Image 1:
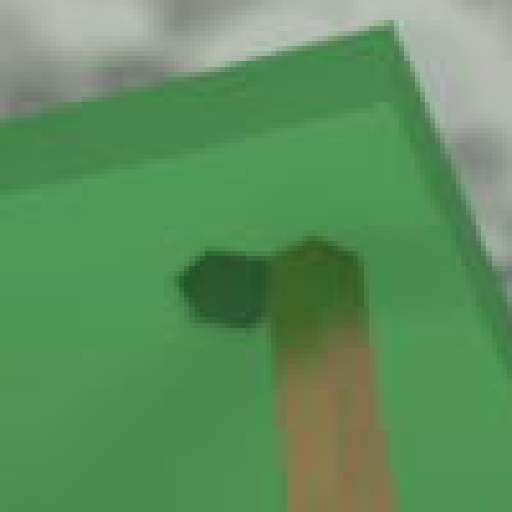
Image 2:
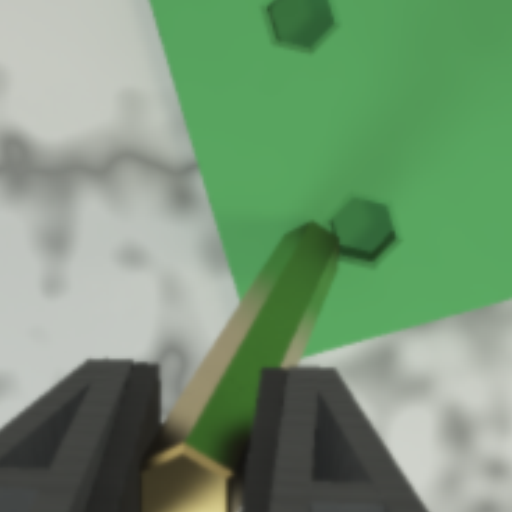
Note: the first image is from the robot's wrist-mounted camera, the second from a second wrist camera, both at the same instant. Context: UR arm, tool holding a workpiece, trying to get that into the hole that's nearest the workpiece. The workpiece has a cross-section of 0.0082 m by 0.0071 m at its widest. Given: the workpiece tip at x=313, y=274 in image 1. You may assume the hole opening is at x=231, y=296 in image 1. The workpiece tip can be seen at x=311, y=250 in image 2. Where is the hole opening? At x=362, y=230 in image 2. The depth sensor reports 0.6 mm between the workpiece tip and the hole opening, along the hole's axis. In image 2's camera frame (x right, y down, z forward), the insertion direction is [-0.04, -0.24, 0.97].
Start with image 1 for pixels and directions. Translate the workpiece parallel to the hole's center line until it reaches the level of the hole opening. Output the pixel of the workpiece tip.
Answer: x=313, y=270
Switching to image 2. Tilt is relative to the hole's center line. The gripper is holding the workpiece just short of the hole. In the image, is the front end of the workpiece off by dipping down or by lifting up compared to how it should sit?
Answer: up
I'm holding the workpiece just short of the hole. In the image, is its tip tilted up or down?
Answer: Up
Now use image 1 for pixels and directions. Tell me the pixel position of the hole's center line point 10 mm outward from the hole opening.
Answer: x=223, y=378
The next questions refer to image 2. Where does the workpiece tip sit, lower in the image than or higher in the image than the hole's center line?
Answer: Lower
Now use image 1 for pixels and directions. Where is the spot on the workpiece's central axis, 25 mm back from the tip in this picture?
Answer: x=334, y=472
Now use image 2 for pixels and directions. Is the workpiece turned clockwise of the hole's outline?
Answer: Yes.
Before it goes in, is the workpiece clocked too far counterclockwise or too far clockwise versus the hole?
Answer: clockwise
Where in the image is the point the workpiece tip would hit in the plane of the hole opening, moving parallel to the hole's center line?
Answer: x=311, y=250
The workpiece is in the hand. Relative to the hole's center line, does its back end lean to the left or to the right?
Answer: Left
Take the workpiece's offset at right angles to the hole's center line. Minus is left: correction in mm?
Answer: 7 mm
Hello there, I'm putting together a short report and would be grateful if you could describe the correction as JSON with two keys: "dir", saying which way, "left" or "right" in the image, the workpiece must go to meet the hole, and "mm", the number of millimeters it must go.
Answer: {"dir": "right", "mm": 7}
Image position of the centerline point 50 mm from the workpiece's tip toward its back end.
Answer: x=247, y=373
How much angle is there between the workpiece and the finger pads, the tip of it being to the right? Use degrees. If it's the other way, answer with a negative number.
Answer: 5
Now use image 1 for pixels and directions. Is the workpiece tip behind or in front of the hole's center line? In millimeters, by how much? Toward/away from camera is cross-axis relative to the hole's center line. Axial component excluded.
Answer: In front, 3 mm
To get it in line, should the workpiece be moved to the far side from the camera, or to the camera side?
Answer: To the far side from the camera, 3 mm.
